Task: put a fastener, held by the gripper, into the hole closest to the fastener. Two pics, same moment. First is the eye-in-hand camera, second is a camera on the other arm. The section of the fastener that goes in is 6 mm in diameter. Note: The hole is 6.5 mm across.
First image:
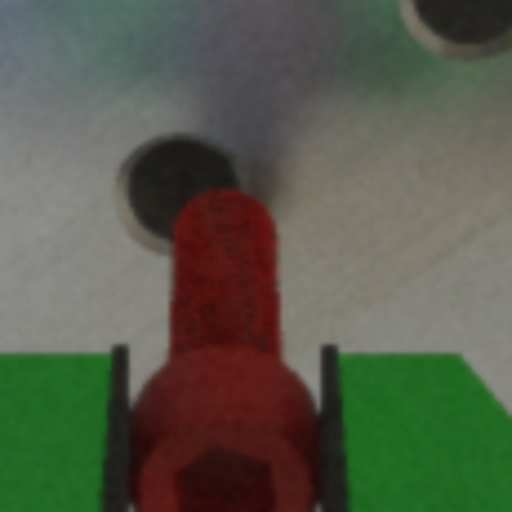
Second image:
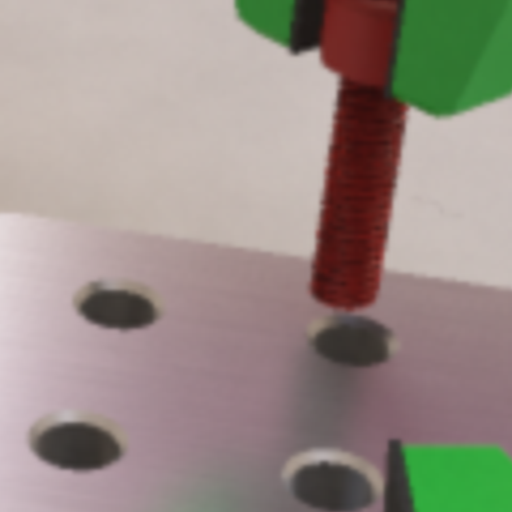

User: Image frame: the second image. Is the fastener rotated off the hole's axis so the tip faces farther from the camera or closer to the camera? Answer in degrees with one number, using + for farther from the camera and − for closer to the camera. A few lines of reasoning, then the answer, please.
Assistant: If it were straight, the fastener would be seen about 58° from end-on
It's seen about 62° from end-on
Its tail end leans 62 - 58 = 4° farther from the camera, so its tip points closer to the camera
Answer: -4
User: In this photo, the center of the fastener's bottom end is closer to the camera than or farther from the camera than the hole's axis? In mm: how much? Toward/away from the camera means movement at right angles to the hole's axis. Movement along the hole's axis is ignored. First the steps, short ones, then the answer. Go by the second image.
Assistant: The second image: tip at (342, 294), hole at (352, 339)
The first image: tip at (224, 234), hole at (183, 197)
Let g be the gap along the axis, d the offset away from the second image's camera, and s the offset to the right in the second image
s ≈ -1.4 mm
In the second image it looks 3.6 mm out along the axis: 0.84 g + 0.54 d = 3.6
In the first image it looks 2.6 mm across the axis (right is positive): 0.72 d - 0.7 s = 2.6
Solving: g = 2.8 mm, d = 2.3 mm
Answer: farther, 2.3 mm
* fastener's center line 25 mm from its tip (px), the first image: (224, 475)
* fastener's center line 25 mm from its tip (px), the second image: (386, 8)
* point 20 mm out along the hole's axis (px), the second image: (389, 126)
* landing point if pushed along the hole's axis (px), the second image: (338, 322)
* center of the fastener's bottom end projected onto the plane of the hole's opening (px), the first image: (227, 213)
